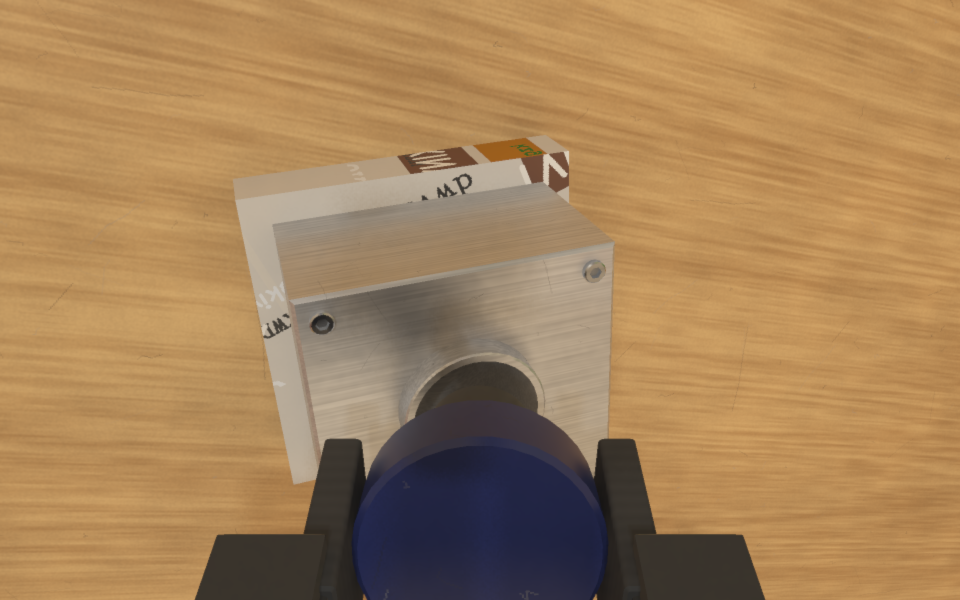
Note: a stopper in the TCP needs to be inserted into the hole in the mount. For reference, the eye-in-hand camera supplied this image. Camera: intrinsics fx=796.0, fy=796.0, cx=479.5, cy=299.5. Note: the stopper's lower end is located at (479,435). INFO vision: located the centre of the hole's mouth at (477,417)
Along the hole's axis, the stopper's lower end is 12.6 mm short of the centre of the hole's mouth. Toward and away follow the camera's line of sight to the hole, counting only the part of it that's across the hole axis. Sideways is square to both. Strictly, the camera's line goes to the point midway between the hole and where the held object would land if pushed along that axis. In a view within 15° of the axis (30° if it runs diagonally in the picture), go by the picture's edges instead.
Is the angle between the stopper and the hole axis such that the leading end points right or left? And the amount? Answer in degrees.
Right, 12 deg
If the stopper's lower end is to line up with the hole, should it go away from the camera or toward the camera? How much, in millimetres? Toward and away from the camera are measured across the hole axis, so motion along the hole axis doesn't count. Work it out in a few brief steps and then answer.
Leading end at (479,435), hole at (477,417)
Gap along the axis ≈ 12.6 mm
Pushed straight in, it lands at (462,401)
Its miss has a component of 21.4 px toward the camera
Scale that way ≈ 3.68 px/mm
Offset = 21.4 / 3.68 = 5.8 mm
So: Away, 5.8 mm
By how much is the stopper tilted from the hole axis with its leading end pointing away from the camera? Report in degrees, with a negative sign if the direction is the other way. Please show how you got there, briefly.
Leading end at (479,435)
30 mm back along its center line: (479,519)
If it were straight, that would be at (533,538)
The difference has a component of 34.3 px toward the camera
At about 4.29 px/mm, that's 34.3 / 4.29 = 8.0 mm
Its tail end leans asin(8.0 / 30) = 15° that way, so its leading end points away from the camera
So: 15
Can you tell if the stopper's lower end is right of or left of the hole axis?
Left
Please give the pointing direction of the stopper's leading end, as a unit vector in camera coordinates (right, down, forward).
[0.00, -0.30, 0.96]
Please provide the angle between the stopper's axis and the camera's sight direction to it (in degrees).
27 deg
